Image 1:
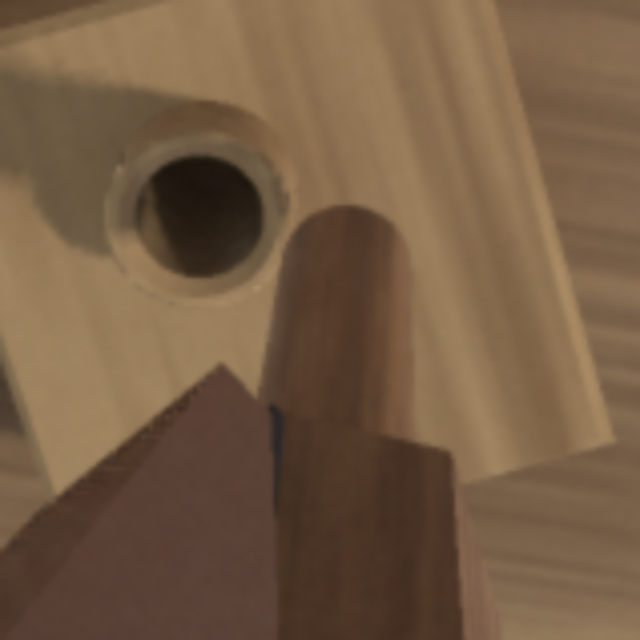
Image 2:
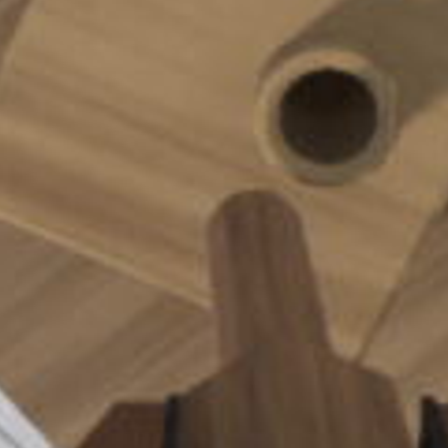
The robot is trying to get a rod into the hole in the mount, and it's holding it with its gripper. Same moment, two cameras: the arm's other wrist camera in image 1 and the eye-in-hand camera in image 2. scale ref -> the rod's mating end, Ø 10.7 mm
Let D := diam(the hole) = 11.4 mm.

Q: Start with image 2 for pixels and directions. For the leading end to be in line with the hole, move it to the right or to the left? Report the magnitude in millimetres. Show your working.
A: Leading end at (254, 232), hole at (328, 120)
Gap along the axis ≈ 9.7 mm
Pushed straight in, it lands at (252, 204)
Its miss has a component of 84.7 px to the left
Scale that way ≈ 8.84 px/mm
Offset = 84.7 / 8.84 = 9.6 mm
So: right, 9.6 mm
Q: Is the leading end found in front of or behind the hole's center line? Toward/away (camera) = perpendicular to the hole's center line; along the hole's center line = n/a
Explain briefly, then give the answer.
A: Image 2: leading end at (254, 232), hole at (328, 120)
Image 1: leading end at (346, 263), hole at (198, 222)
Let g be the gap along the axis, d the offset away from image 2's camera, and s the offset to the right in image 2
s ≈ -9.6 mm
In image 2 it looks 10.3 mm out along the axis: 0.28 g + 0.96 d + 0.09 s = 10.3
In image 1 it looks 0.6 mm out along the axis: 0.36 g - 0.82 d - 0.45 s = 0.6
Solving: g = 9.7 mm, d = 8.8 mm
So: behind
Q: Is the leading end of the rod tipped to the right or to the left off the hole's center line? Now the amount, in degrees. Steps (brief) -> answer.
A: Leading end at (254, 232)
50 mm back along its center line: (288, 445)
If it were straight, that would be at (262, 438)
The difference has a component of 24.9 px to the right
At about 12.33 px/mm, that's 24.9 / 12.33 = 2.0 mm
Its back end leans asin(2.0 / 50) = 2° that way, so its leading end points to the left
So: left, 2°
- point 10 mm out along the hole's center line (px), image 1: (187, 266)
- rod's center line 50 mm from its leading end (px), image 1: (322, 575)
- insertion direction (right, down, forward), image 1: [-0.04, -0.17, 0.98]
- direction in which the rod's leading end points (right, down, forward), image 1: [-0.03, -0.13, 0.99]
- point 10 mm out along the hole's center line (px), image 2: (333, 145)
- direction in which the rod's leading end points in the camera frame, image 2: [-0.04, -0.34, 0.94]
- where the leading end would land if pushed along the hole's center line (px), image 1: (347, 220)
